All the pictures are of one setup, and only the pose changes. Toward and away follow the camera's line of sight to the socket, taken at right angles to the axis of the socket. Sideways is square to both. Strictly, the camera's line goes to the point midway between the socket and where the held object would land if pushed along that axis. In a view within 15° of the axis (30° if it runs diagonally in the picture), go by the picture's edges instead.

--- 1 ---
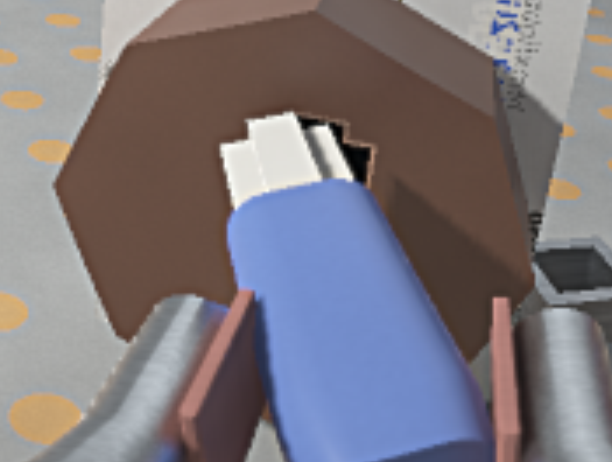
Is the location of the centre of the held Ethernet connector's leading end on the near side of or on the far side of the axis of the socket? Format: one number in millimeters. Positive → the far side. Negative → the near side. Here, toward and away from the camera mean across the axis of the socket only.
-1.2

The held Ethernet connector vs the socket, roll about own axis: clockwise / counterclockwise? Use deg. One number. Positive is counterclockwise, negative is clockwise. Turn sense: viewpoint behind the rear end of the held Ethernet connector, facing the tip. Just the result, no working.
15.3
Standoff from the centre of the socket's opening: 4.6 mm

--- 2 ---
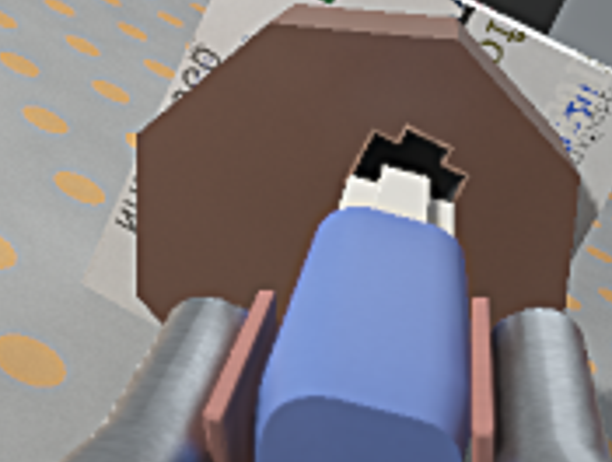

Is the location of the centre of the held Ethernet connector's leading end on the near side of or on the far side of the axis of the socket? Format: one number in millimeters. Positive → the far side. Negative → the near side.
1.2

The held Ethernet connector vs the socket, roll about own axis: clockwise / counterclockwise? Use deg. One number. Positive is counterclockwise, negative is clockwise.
10.9

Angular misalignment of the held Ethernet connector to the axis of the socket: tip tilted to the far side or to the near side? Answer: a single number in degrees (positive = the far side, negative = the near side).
0.3
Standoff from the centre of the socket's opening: 10.2 mm
